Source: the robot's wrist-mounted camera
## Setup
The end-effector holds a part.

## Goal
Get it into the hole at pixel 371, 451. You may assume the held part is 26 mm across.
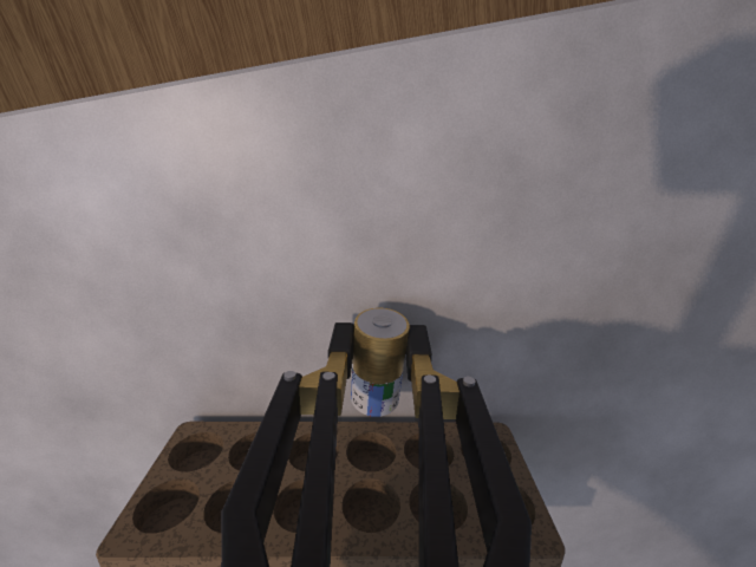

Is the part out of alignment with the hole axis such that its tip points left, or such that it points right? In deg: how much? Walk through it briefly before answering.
Tip at (374, 397)
50 mm back along its center line: (382, 322)
If it were straight, that would be at (376, 314)
The difference has a component of 5.5 px right
At about 2.08 px/mm, that's 5.5 / 2.08 = 2.6 mm
Its tail end leans asin(2.6 / 50) = 3° that way, so its tip points left
Answer: Left, 3°
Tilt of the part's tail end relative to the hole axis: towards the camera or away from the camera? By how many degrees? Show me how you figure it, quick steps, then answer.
If it were straight, the part would be seen about 51° from end-on
It's seen about 43° from end-on
Its tail end leans 51 - 43 = 8° towards the camera, so its tip points away from the camera
Answer: Towards, 8°
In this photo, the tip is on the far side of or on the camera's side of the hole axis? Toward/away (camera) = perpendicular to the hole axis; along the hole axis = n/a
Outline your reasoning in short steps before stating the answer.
Tip at (374, 397), hole at (371, 451)
Gap along the axis ≈ 25.8 mm
Pushed straight in, it lands at (374, 434)
Its miss has a component of 16.2 px away from the camera
Scale that way ≈ 1.39 px/mm
Offset = 16.2 / 1.39 = 11.7 mm
Answer: Far side
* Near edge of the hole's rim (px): (370, 472)
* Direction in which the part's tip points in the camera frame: [-0.07, 0.86, 0.50]
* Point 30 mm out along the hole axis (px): (372, 405)
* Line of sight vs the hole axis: 44°
